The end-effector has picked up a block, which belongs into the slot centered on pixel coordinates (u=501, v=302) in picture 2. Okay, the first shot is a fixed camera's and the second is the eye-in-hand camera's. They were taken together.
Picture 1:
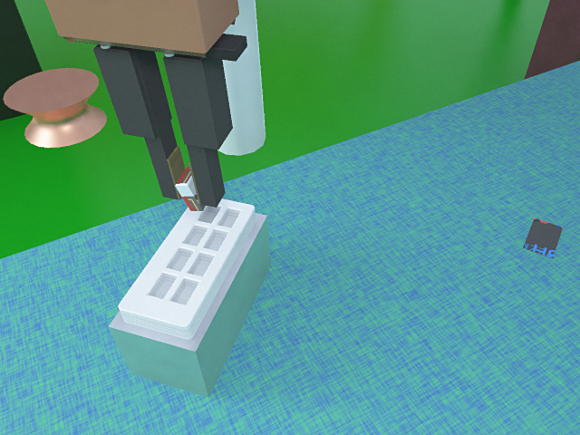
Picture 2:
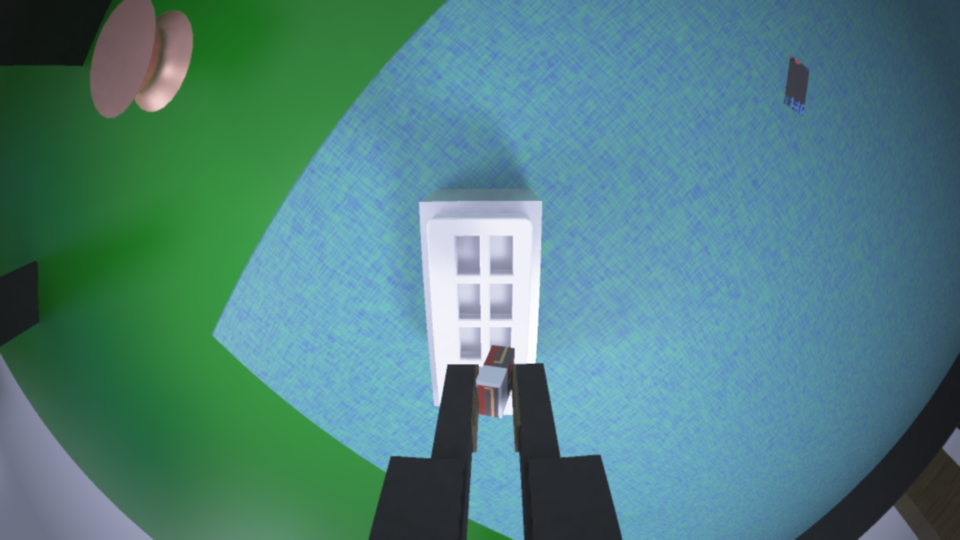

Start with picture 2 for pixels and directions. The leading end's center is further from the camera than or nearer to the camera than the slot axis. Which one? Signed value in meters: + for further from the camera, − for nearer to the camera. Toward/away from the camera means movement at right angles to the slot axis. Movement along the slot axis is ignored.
0.009

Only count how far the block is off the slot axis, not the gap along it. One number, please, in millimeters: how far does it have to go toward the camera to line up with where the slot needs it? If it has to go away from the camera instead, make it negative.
+9 mm
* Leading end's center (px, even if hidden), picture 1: [202, 202]

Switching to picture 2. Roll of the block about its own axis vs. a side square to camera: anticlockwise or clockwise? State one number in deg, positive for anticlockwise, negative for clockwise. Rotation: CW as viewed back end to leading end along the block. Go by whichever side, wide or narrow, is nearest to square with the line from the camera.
16

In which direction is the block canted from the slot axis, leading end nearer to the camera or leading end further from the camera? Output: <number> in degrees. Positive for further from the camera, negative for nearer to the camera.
-5

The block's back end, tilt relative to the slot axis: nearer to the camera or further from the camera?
Further
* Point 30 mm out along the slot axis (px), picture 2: [502, 329]
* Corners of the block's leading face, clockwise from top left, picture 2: [494, 345], [513, 348], [512, 377], [495, 375]
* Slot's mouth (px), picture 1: [215, 239]
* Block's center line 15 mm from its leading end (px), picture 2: [495, 385]
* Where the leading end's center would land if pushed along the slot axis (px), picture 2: [502, 317]
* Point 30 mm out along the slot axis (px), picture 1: [210, 209]
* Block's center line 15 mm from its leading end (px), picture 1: [193, 186]
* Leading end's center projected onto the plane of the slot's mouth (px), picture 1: [211, 247]
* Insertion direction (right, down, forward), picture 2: [0.03, -0.32, 0.95]
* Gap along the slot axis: 0.044 m
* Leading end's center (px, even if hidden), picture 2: [504, 362]

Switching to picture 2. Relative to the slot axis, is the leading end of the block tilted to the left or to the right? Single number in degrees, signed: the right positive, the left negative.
15

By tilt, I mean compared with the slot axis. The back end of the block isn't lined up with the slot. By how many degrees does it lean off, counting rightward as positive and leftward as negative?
-15°

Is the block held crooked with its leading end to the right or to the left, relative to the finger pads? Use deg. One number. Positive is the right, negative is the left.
15
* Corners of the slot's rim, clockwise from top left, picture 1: [214, 228], [228, 231], [217, 250], [202, 246]

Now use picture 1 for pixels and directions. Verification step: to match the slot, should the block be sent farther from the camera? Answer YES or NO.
YES

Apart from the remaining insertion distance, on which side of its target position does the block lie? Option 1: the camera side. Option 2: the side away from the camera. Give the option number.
1
